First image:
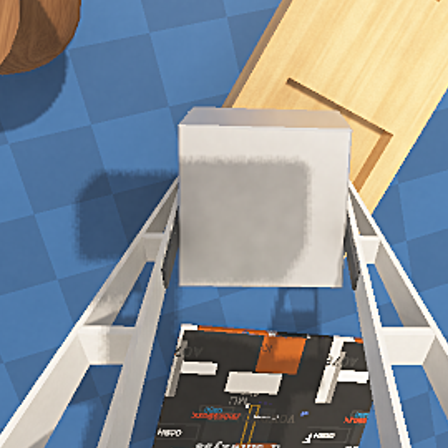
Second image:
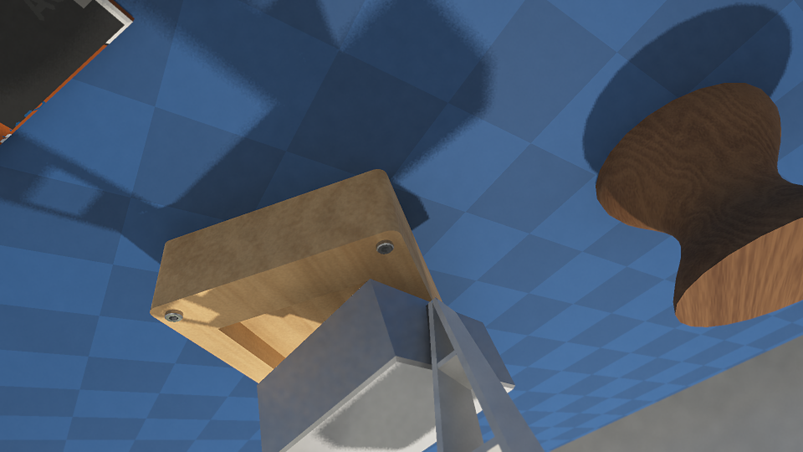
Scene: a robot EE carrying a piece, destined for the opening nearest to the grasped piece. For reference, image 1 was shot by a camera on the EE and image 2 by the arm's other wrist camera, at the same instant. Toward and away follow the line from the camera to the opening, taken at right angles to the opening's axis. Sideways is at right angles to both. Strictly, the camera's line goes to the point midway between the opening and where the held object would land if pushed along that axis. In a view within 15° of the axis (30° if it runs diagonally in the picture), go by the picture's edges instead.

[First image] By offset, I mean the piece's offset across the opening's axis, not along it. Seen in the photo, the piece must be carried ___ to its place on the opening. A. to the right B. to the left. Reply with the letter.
A

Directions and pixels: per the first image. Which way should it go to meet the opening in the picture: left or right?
Right

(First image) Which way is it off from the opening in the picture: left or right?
Left

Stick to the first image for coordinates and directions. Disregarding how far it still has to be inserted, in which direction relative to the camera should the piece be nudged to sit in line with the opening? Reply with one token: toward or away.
away

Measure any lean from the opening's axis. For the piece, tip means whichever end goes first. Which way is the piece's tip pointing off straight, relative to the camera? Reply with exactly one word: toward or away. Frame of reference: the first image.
away

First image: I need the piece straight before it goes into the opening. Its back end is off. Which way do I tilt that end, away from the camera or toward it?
Away from the camera.

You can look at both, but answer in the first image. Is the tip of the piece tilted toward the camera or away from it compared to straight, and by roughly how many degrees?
Away from the camera, 5°

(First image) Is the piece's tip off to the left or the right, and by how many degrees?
The right, 6°

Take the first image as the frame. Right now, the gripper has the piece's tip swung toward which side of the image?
Right

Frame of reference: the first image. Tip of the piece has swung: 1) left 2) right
2

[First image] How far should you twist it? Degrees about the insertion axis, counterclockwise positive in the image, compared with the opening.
-28

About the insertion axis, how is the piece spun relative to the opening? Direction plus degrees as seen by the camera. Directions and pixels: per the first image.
CCW 28°

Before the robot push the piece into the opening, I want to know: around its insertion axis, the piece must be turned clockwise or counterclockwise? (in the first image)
Clockwise
